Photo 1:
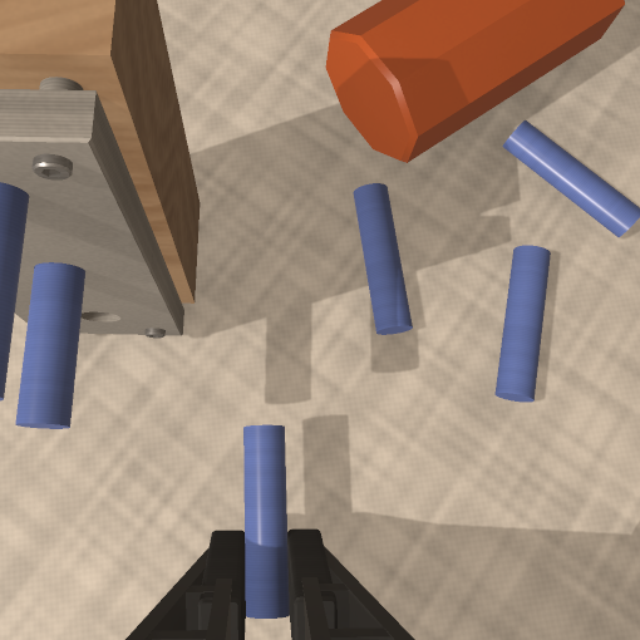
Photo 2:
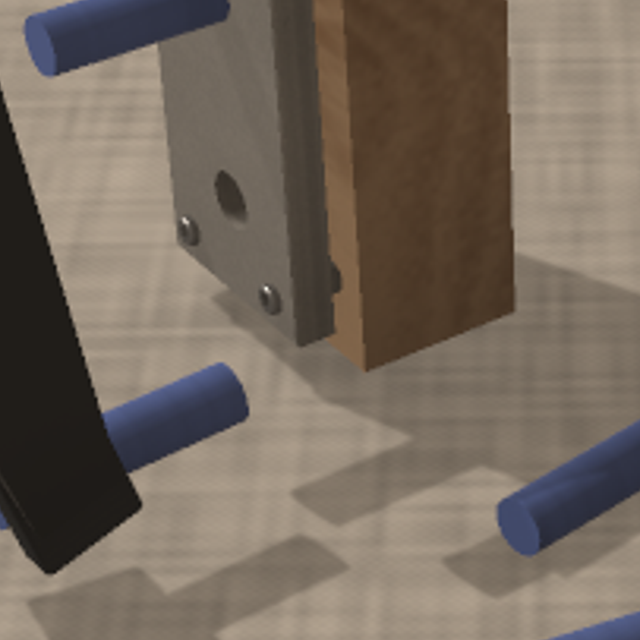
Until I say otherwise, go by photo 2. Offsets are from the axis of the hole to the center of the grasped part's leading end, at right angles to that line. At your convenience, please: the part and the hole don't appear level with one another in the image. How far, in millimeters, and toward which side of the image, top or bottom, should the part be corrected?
Toward the top, 23.8 mm
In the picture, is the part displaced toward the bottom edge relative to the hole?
Yes
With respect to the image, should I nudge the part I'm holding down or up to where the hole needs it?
up
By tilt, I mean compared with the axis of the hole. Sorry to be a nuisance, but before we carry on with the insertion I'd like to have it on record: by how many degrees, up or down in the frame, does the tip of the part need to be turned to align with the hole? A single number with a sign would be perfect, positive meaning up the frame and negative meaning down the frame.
-2°
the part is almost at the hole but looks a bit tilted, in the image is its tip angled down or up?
its tip is angled up.
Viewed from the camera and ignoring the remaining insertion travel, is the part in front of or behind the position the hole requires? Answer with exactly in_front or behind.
in_front
